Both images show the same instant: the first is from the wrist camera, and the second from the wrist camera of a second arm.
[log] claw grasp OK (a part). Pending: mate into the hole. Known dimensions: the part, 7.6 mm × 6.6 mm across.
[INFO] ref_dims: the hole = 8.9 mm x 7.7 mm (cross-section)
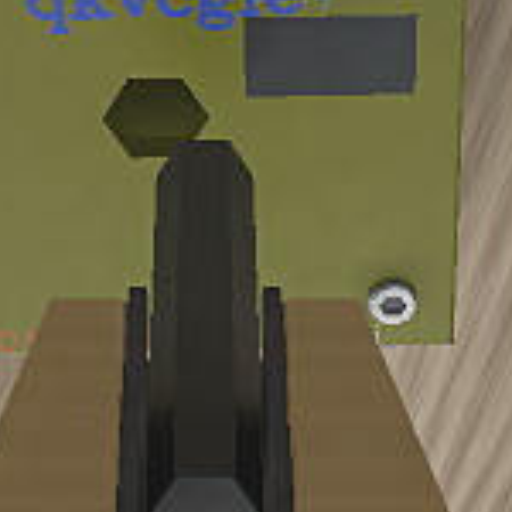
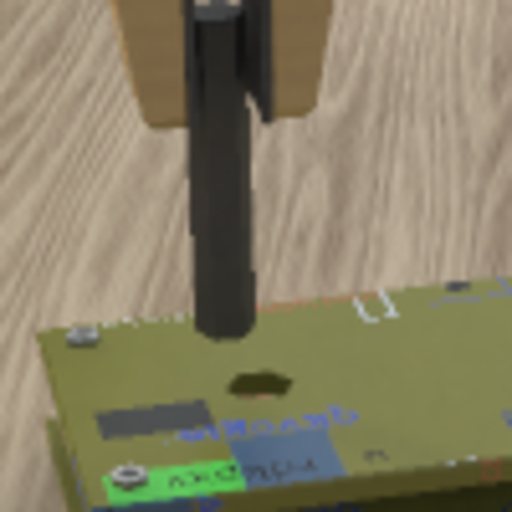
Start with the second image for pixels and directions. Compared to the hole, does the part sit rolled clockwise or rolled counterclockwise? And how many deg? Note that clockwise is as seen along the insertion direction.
1.3° clockwise

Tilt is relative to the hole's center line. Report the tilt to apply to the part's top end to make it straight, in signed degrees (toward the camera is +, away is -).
-2.2°

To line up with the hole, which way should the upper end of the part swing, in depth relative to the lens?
Away from the lens

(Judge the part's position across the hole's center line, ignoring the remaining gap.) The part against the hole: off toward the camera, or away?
toward the camera

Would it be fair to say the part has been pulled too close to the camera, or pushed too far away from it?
pulled

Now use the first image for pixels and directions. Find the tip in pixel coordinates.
(204, 173)

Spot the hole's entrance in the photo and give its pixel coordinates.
(156, 118)

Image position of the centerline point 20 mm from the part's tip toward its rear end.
(204, 321)

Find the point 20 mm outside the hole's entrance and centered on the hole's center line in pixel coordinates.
(151, 261)

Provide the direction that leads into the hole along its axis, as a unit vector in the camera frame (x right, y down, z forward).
[0.00, -0.47, 0.88]

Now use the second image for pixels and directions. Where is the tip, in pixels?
(225, 329)

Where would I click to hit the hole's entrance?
(260, 386)

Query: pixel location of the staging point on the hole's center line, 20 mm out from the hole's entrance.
(254, 237)

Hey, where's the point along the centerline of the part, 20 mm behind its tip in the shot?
(220, 178)

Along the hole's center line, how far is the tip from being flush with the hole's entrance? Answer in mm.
8 mm

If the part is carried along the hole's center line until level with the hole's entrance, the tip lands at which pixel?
(228, 389)

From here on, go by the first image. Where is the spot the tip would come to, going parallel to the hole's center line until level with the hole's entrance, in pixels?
(204, 118)
